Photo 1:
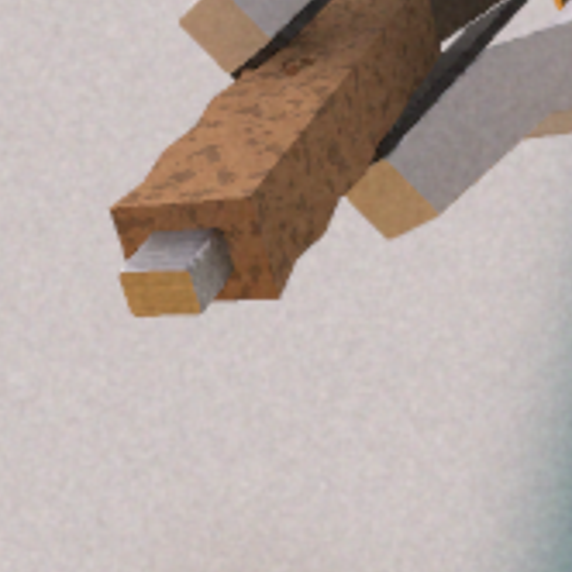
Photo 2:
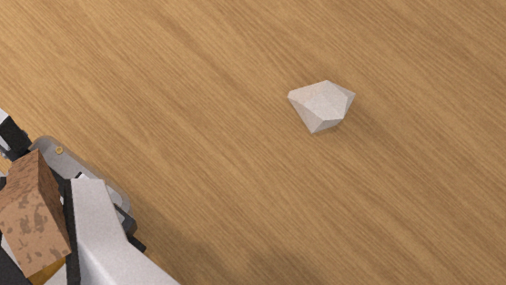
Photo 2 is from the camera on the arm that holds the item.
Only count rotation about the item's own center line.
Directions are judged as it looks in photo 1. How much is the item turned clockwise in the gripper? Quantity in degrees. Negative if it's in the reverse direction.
30.7

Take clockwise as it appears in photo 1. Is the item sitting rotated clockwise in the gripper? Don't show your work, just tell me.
Yes

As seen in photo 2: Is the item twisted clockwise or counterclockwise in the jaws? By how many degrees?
Counterclockwise, 30.7 deg

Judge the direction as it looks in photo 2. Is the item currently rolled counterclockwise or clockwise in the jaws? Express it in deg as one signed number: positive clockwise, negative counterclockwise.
-30.7
